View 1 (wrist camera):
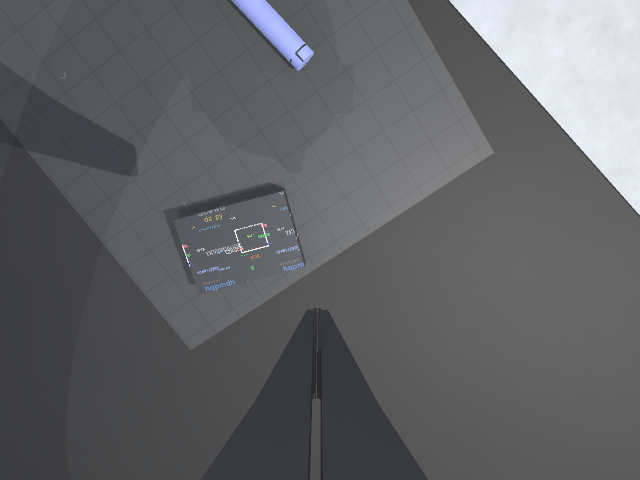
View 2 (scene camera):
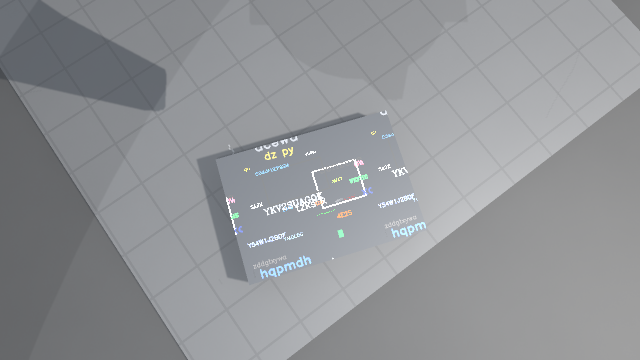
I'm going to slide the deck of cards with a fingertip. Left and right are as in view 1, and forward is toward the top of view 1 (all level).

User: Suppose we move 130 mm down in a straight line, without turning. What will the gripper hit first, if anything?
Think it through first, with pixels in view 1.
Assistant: Path of the gripper's tip: (317, 329) to (318, 245)
Height above the table: 166 mm to 37 mm
Nothing is in the way.
Answer: Nothing
